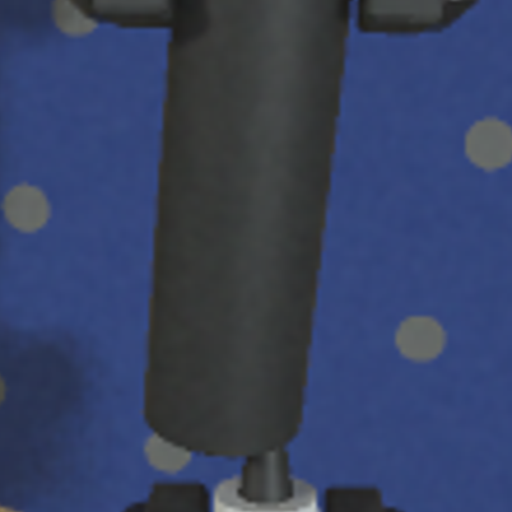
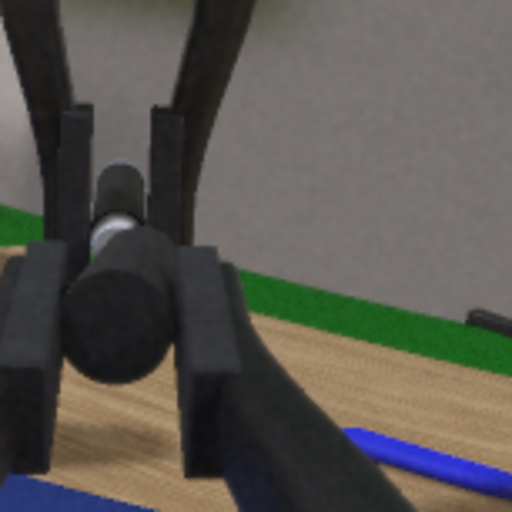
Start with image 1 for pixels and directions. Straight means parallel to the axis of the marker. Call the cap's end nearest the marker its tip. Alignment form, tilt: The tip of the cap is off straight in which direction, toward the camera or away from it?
The tip is off straight by 9° away from the camera.
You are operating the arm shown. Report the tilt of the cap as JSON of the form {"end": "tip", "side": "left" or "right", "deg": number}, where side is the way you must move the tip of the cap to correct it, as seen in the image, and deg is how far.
{"end": "tip", "side": "right", "deg": 4}
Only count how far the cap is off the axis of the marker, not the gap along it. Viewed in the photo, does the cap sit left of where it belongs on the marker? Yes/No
Yes
